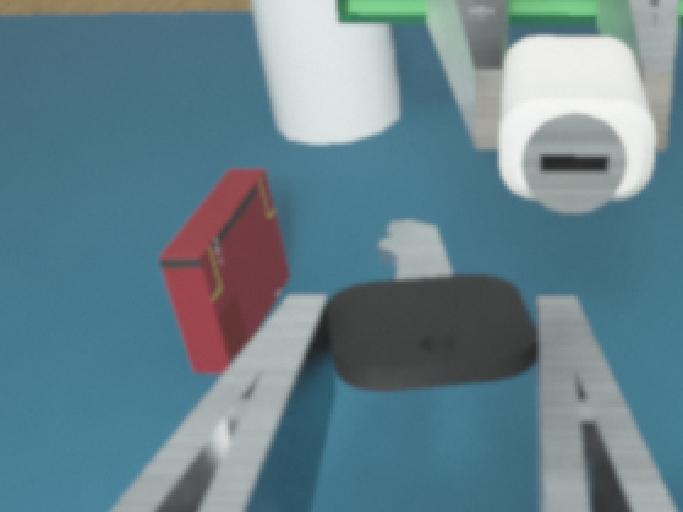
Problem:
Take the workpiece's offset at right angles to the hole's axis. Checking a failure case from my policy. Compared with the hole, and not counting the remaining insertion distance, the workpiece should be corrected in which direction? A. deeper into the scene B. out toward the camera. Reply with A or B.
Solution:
B
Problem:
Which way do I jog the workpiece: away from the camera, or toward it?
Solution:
toward
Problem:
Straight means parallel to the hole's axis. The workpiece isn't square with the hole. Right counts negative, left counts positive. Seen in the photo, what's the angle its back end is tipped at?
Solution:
-11°
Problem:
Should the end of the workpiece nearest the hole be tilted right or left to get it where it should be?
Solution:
right
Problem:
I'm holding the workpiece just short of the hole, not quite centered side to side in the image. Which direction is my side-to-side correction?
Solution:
Rightward.
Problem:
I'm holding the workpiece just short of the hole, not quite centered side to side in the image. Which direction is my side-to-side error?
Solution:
Leftward.
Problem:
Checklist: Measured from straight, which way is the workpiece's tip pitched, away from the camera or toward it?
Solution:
The tip is pitched 4° away from the camera.
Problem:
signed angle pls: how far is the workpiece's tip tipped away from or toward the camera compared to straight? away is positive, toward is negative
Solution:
+4°
